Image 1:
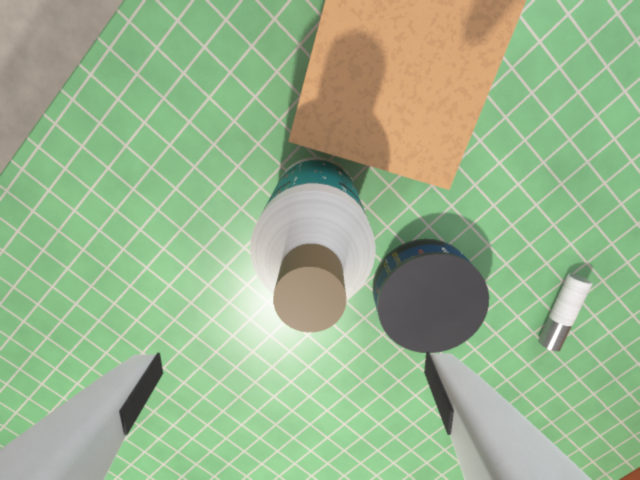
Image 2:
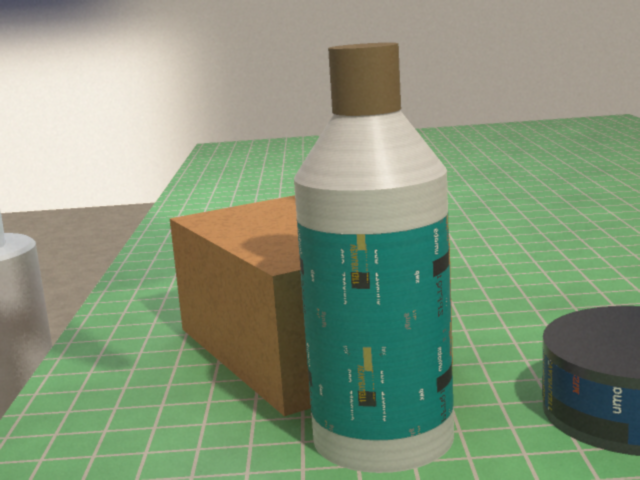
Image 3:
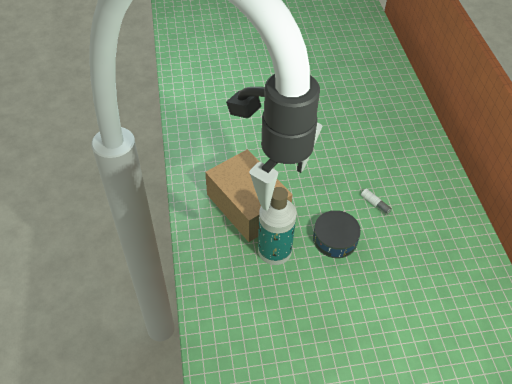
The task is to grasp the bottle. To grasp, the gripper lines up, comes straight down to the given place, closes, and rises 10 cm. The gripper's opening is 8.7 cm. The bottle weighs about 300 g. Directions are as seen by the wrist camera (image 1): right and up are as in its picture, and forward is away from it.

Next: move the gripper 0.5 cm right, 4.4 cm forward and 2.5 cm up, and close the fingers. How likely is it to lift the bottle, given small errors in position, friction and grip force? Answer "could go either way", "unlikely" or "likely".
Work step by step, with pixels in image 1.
Open fingertips: (212, 274) and (410, 273)
Their height above the table: 14.7 cm
Way in: clear.
The fingers overlap it by 2.5 cm from their tips.
Width at the pads: 2.7 cm
Once gripped, the pads press on it head-on.
Weight: about 300 g
Center of mass: (314, 223), 0.1 cm horizontally from the middle of where it's gripped
The pads can hold that.
Answer: likely

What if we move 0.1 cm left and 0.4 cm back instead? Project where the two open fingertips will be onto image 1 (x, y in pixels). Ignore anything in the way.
(155, 366) and (426, 365)

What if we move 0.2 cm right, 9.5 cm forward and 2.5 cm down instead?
(231, 355) and (384, 355)

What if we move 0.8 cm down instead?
(162, 386) and (424, 385)

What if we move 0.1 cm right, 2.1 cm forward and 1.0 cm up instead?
(187, 320) and (413, 319)

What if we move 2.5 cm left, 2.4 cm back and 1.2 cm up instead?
(34, 345) and (356, 344)

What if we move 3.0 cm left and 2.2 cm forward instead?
(106, 345) and (331, 344)
